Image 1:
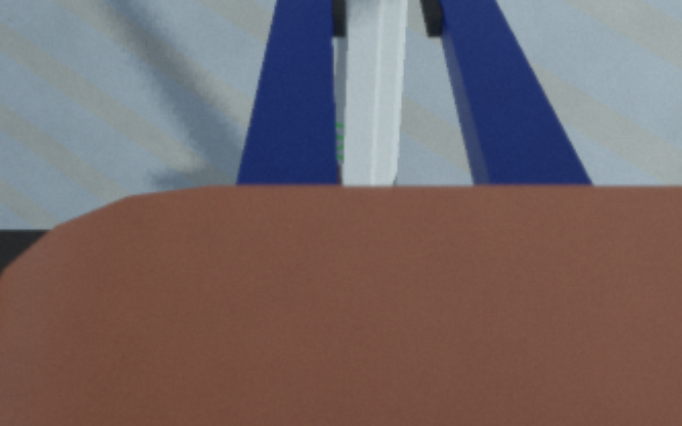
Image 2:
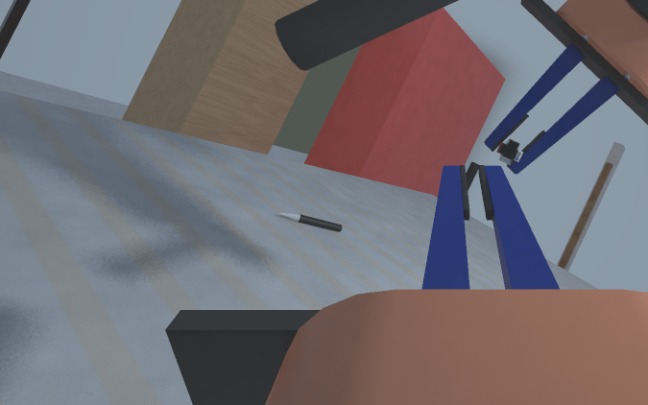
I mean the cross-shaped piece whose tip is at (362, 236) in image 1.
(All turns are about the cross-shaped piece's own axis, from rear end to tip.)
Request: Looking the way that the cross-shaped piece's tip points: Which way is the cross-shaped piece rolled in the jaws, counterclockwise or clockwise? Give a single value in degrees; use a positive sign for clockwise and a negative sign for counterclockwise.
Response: 20.2
